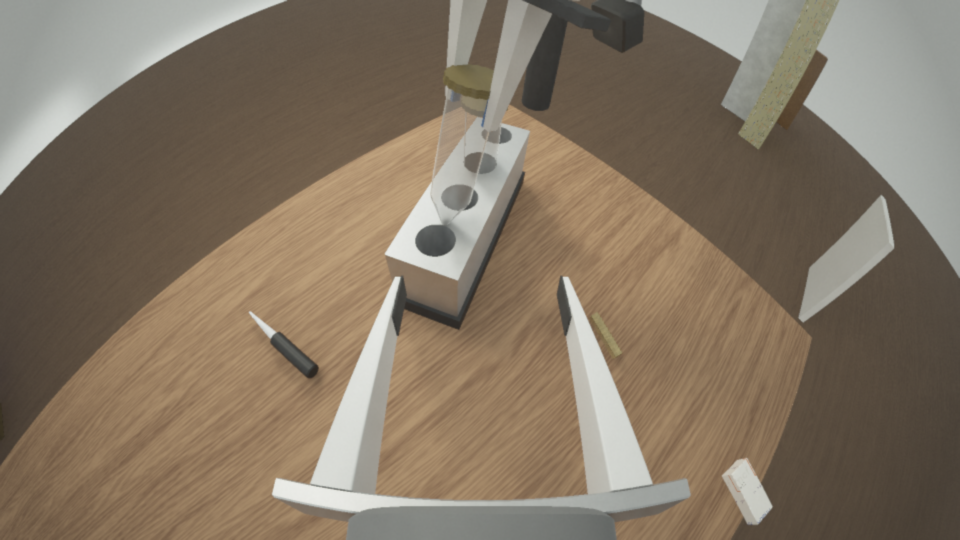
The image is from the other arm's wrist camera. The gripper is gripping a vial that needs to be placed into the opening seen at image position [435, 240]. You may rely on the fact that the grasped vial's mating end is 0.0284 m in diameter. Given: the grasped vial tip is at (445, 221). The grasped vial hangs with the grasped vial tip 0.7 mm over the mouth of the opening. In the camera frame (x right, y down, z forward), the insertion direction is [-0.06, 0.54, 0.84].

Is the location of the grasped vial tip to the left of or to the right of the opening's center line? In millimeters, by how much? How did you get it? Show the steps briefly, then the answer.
Lower end at (445, 221), opening at (435, 240)
Gap along the axis ≈ 0.7 mm
Pushed straight in, it lands at (445, 221)
Its miss has a component of 10.8 px right
Scale that way ≈ 1.39 px/mm
Offset = 10.8 / 1.39 = 7.8 mm
Answer: right, 7.8 mm

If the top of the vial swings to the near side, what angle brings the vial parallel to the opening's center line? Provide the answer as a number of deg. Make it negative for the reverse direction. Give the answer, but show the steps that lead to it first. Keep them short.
If it were straight, the vial would be seen about 41° from end-on
It's seen about 45° from end-on
Its top leans 45 - 41 = 4° to the far side, so its lower end points to the near side
Answer: 4

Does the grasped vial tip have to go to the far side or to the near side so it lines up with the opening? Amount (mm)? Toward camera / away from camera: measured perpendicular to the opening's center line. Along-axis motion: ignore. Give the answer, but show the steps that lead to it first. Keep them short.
Lower end at (445, 221), opening at (435, 240)
Gap along the axis ≈ 0.7 mm
Pushed straight in, it lands at (445, 221)
Its miss has a component of 17.8 px to the far side
Scale that way ≈ 1.08 px/mm
Offset = 17.8 / 1.08 = 16.5 mm
Answer: near side, 16.5 mm

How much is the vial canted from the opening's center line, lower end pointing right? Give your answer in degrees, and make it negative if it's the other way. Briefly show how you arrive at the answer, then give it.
Lower end at (445, 221)
50 mm back along its center line: (456, 167)
If it were straight, that would be at (444, 169)
The difference has a component of 12.4 px right
At about 1.58 px/mm, that's 12.4 / 1.58 = 7.8 mm
Its top leans asin(7.8 / 50) = 9° that way, so its lower end points left
Answer: -9

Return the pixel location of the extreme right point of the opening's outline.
(455, 239)

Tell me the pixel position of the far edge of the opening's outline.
(434, 224)

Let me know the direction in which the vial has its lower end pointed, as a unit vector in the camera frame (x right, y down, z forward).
[-0.21, 0.59, 0.78]

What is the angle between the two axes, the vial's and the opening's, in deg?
10°
